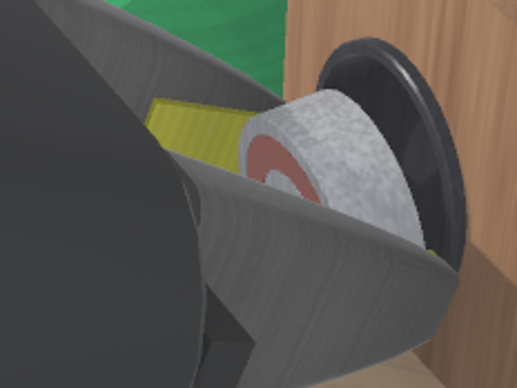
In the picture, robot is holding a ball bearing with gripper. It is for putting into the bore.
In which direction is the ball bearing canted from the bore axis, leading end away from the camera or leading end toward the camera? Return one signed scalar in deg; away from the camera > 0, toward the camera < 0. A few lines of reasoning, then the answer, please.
Leading end at (364, 204)
10 mm back along its center line: (307, 227)
If it were straight, that would be at (307, 220)
The difference has a component of 2.5 px away from the camera
At about 2.84 px/mm, that's 2.5 / 2.84 = 0.9 mm
Its rear end leans asin(0.9 / 10) = 5° that way, so its leading end points toward the camera
=> -5

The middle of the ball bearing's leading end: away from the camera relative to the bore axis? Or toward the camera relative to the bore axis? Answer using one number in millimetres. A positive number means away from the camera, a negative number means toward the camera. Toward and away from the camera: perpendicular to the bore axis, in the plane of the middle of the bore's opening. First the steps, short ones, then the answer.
Leading end at (364, 204), bore at (378, 176)
Gap along the axis ≈ 3.2 mm
Pushed straight in, it lands at (382, 199)
Its miss has a component of 2.3 px away from the camera
Scale that way ≈ 3.05 px/mm
Offset = 2.3 / 3.05 = 0.8 mm
=> 0.8

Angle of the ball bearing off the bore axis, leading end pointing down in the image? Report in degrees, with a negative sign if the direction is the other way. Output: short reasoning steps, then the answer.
Leading end at (364, 204)
10 mm back along its center line: (307, 227)
If it were straight, that would be at (307, 220)
The difference has a component of 7.0 px down in the image
At about 6.7 px/mm, that's 7.0 / 6.7 = 1.0 mm
Its rear end leans asin(1.0 / 10) = 6° that way, so its leading end points up in the image
=> -6

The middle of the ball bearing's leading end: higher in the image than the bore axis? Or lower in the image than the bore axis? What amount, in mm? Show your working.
Leading end at (364, 204), bore at (378, 176)
Gap along the axis ≈ 3.2 mm
Pushed straight in, it lands at (382, 199)
Its miss has a component of 22.7 px down in the image
Scale that way ≈ 6.6 px/mm
Offset = 22.7 / 6.6 = 3.4 mm
=> Lower, 3.4 mm

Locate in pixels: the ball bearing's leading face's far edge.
(322, 214)

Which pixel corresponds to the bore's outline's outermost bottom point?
(410, 294)

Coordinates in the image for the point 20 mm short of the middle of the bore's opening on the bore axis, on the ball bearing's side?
(263, 208)

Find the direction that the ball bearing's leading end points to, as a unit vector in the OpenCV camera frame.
[0.86, -0.40, 0.32]

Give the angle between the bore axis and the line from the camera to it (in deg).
62 degrees

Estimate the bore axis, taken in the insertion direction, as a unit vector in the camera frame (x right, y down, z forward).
[0.86, -0.31, 0.42]
